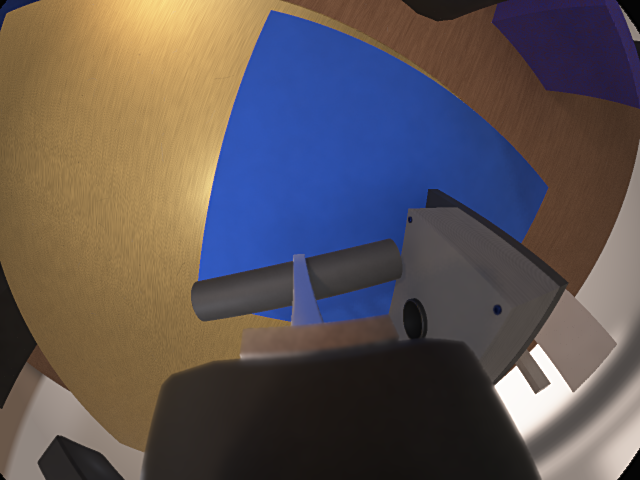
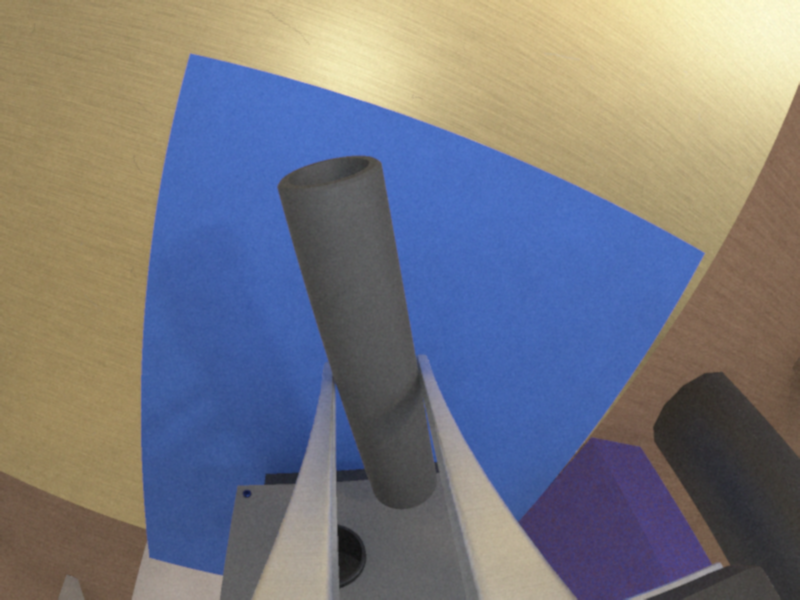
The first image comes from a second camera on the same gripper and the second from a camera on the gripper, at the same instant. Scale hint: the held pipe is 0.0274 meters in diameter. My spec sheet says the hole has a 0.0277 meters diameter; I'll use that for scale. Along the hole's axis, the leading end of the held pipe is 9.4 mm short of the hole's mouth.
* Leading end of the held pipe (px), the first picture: (393, 258)
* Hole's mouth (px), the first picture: (411, 321)
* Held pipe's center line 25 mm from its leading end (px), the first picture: (357, 268)
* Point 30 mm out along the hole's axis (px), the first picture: (370, 328)
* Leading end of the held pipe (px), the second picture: (404, 482)
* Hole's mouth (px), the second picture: (327, 553)
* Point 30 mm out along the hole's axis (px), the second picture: (315, 512)
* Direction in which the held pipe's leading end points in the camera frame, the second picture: [0.16, 0.84, 0.53]
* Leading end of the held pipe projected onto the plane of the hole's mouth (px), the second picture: (404, 495)
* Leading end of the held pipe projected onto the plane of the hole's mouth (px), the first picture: (405, 257)
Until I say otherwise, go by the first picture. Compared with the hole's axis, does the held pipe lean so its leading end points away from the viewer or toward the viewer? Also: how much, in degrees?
4° toward
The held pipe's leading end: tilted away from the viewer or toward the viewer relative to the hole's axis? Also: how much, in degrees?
4° toward
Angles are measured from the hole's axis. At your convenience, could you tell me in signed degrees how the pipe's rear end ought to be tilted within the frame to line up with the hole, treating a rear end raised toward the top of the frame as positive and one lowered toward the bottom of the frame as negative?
+8°
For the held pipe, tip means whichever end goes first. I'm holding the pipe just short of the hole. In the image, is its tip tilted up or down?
Up
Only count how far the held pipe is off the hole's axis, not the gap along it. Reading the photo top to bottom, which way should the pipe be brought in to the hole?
Toward the bottom
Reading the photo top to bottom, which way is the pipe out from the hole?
Toward the top
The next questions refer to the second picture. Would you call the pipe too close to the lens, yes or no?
No
